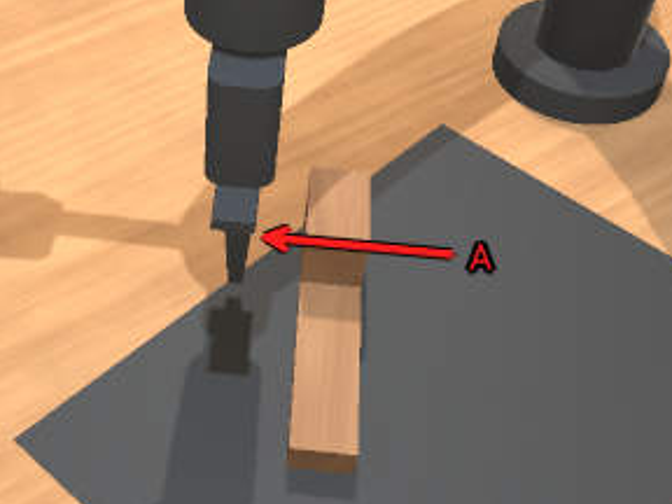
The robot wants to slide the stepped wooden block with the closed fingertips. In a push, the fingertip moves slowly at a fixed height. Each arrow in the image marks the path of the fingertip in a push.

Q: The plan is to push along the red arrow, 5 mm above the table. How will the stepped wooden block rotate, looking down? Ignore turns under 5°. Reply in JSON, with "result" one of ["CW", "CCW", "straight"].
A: {"result": "CCW"}
